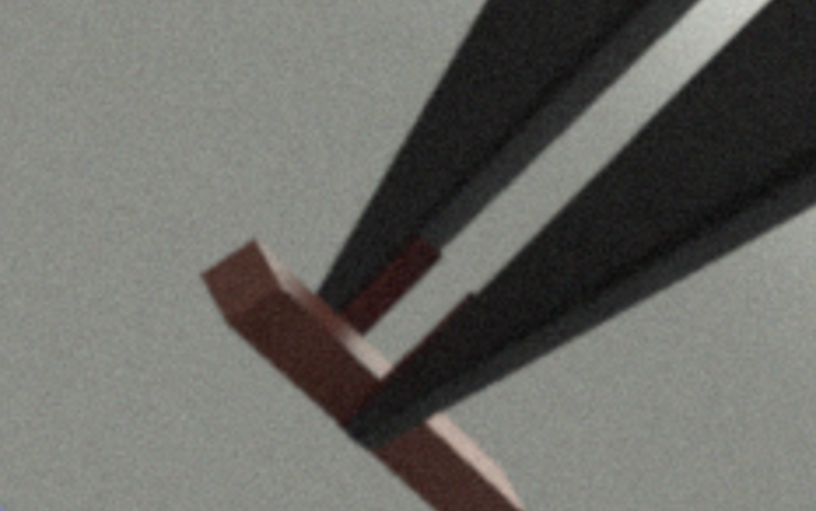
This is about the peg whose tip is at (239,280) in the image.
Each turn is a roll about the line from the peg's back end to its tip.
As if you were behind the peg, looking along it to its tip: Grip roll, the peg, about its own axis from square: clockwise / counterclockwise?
counterclockwise
